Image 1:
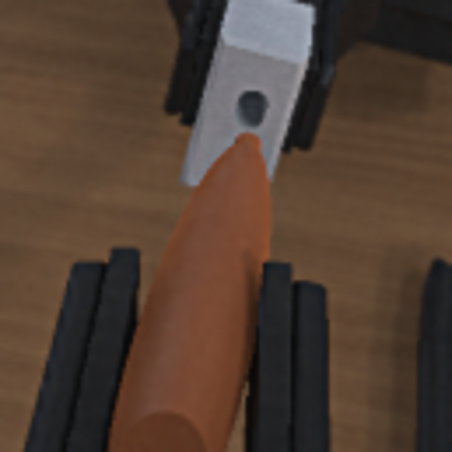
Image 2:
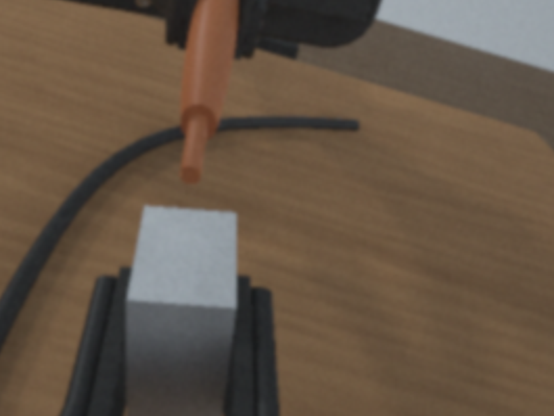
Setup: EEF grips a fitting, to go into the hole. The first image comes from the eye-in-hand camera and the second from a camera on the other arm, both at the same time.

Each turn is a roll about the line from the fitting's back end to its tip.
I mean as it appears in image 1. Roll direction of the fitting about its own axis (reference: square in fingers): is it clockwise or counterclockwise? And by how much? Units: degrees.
Clockwise, 10 degrees
